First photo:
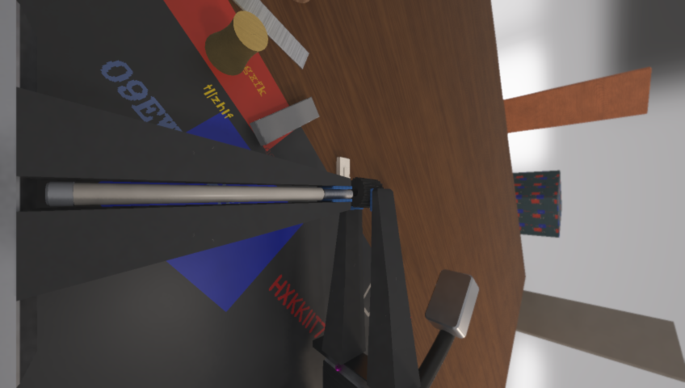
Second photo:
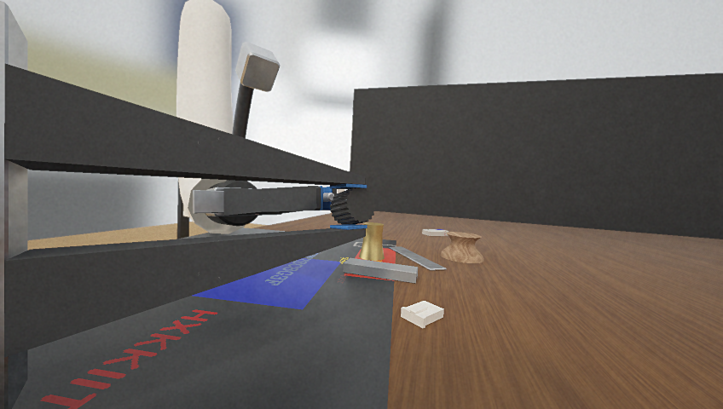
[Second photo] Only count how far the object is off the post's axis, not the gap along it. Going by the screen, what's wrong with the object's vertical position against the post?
It's low
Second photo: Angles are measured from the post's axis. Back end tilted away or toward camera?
toward
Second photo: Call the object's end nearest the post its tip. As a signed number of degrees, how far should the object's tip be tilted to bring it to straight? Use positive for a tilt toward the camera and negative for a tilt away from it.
+4.0°
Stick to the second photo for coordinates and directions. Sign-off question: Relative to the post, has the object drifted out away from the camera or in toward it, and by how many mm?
Out away from the camera, 1 mm
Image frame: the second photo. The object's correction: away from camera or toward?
Toward the camera.
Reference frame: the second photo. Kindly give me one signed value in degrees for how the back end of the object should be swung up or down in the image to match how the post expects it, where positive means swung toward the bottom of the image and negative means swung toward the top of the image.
+8.4°
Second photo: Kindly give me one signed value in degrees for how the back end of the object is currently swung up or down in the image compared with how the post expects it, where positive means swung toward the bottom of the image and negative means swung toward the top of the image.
-8.4°
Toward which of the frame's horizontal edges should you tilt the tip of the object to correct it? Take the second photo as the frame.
Toward the top edge
